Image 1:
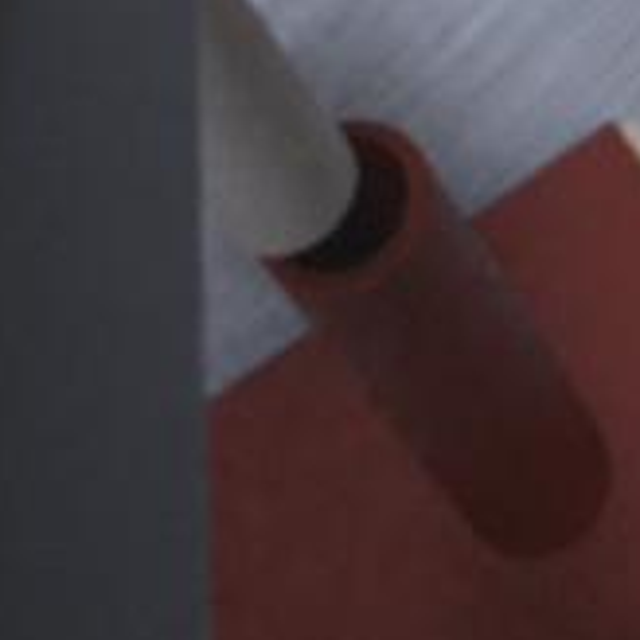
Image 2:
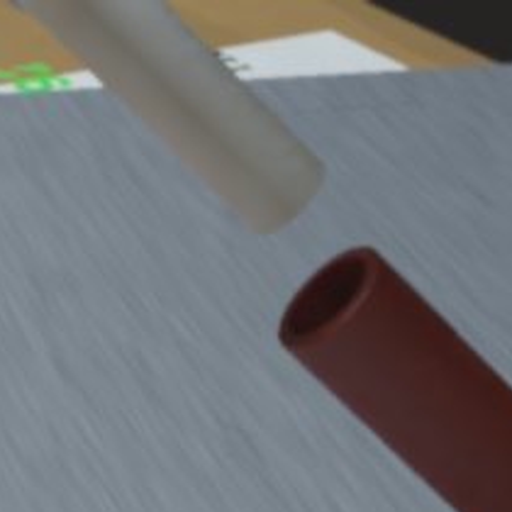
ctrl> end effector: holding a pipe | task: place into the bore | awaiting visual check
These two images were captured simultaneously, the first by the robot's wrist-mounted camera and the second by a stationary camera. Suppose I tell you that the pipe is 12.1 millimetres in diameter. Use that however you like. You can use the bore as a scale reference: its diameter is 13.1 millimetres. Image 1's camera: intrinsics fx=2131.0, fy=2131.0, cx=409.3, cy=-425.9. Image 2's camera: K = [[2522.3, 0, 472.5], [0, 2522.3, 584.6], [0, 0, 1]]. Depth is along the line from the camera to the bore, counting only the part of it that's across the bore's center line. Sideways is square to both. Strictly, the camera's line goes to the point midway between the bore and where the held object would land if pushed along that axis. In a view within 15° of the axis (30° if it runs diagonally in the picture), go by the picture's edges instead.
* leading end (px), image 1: (287, 186)
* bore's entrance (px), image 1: (339, 203)
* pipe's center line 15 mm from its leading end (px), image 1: (218, 92)
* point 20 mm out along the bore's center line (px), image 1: (256, 86)
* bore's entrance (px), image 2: (326, 295)
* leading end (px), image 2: (288, 198)
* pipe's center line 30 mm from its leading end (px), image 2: (118, 27)
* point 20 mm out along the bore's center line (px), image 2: (219, 190)
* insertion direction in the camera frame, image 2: [0.63, 0.59, 0.51]
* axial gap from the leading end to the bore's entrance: 14.1 mm
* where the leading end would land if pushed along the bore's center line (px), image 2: (363, 273)
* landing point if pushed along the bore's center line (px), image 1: (346, 265)

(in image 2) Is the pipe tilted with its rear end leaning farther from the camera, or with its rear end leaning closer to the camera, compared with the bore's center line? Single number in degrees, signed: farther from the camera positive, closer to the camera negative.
0

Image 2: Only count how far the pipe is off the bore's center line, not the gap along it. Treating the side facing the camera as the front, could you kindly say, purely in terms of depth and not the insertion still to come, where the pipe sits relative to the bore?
In front of it

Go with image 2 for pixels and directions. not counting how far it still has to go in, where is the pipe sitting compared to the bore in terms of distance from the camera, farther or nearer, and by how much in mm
nearer, 3.2 mm
